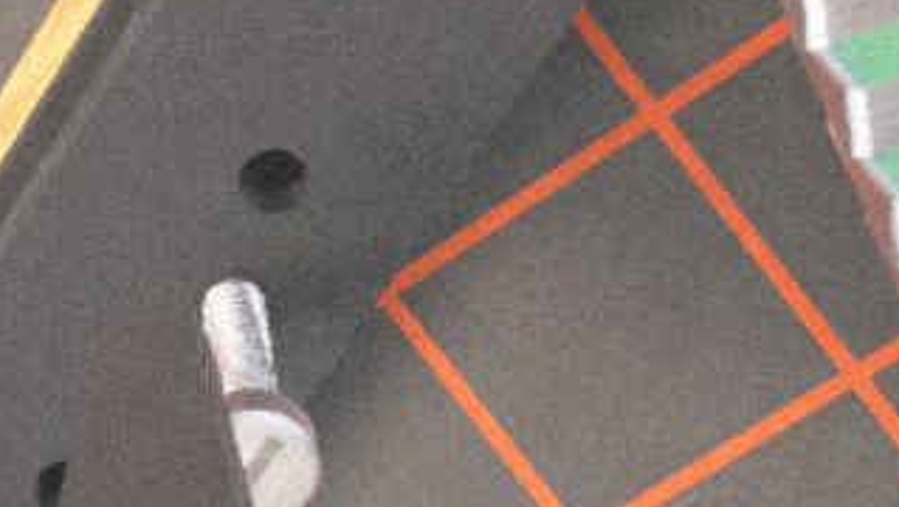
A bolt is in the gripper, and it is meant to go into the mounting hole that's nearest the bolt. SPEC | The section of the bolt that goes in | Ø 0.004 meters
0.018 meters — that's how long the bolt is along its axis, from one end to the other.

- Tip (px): (233, 305)
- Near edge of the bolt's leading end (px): (229, 277)
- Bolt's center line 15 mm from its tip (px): (249, 440)
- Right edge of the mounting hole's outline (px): (308, 177)
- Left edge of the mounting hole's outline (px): (238, 186)
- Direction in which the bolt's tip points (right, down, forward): [-0.01, -0.28, 0.96]
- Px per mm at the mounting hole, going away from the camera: 14.4
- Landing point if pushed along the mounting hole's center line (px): (233, 302)
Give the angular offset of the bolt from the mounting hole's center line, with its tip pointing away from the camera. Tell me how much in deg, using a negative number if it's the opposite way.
0
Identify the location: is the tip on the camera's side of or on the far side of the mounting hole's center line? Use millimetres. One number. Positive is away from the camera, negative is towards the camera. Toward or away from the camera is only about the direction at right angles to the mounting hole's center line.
8
